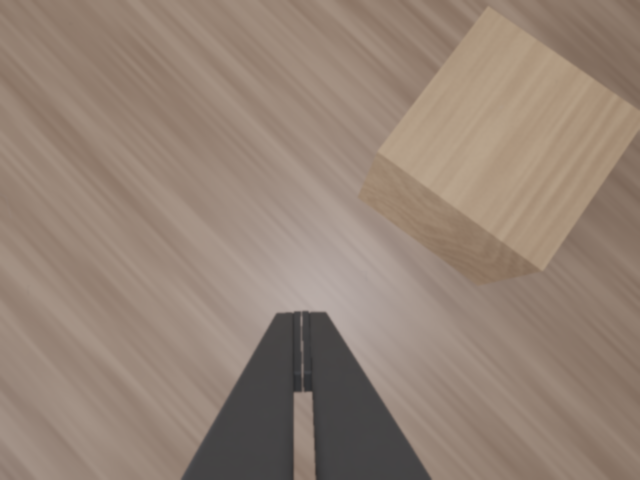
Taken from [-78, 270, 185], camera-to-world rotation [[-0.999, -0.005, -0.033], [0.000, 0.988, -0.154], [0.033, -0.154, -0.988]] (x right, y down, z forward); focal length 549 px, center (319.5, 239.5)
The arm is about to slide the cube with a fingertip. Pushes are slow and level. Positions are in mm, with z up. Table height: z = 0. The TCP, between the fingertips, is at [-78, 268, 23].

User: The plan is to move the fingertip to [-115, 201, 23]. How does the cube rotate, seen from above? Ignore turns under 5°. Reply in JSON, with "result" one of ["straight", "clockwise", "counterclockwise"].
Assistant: {"result": "clockwise"}
